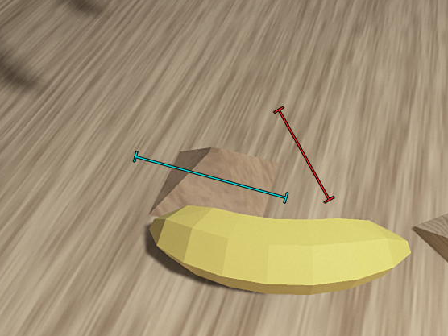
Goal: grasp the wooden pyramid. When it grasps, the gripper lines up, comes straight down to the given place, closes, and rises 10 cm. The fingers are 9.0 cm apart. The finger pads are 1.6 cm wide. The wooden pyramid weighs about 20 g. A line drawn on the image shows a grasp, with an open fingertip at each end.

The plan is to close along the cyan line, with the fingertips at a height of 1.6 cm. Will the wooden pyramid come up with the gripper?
No.
